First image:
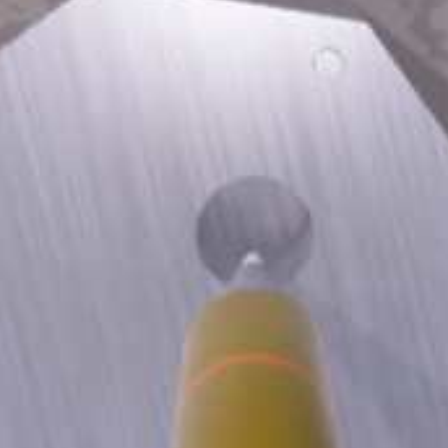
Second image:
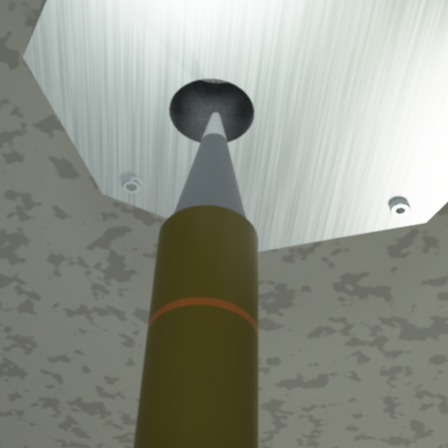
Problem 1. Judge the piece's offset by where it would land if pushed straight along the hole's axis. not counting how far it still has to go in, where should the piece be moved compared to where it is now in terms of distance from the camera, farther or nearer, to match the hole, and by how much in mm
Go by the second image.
farther, 2.3 mm
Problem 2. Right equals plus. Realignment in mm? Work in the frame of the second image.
-0.9 mm
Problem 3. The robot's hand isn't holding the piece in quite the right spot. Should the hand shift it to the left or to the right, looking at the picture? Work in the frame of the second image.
It should shift it to the left.
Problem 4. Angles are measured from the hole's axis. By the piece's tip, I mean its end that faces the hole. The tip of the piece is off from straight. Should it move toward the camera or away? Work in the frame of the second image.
toward
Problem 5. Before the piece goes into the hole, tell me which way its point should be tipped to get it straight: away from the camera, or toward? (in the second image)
Toward
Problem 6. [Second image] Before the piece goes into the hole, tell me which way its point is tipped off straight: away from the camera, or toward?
Away
